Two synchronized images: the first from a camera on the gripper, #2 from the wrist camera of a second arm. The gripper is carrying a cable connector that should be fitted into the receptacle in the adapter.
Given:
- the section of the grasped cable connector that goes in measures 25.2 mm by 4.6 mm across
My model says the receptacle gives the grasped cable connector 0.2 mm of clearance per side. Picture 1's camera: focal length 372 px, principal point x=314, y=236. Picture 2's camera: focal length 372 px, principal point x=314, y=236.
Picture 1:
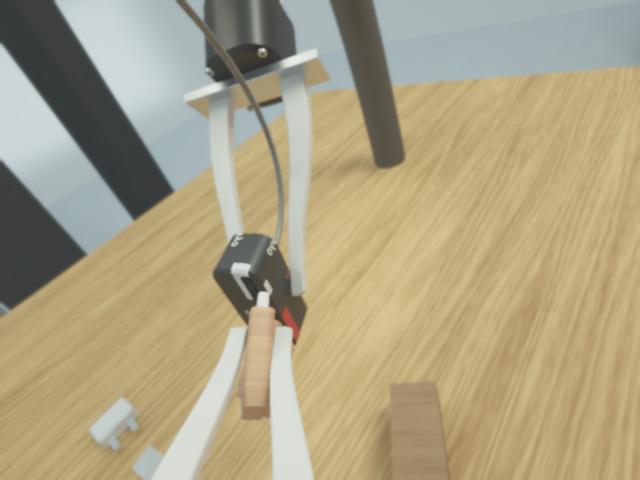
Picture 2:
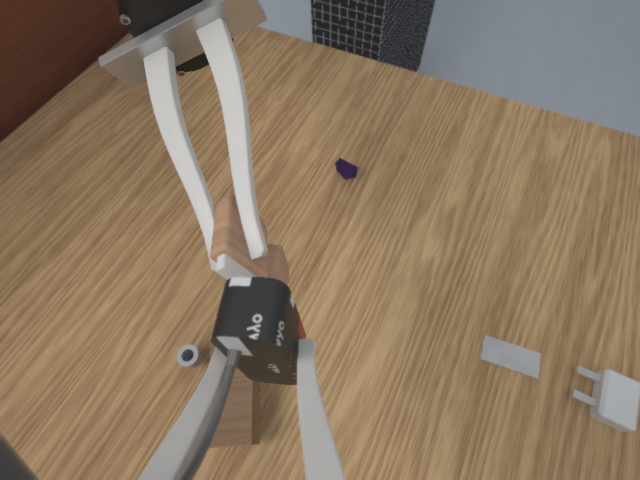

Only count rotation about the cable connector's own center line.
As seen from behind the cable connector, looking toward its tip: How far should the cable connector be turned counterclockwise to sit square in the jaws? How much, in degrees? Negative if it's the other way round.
11

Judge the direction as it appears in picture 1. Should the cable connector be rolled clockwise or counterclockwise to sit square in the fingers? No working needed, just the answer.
counterclockwise

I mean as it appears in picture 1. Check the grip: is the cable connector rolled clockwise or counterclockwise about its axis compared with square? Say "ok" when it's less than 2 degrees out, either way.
clockwise

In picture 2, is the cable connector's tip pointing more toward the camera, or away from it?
toward

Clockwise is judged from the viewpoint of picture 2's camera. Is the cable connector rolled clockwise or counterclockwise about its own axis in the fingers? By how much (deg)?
11 degrees counterclockwise
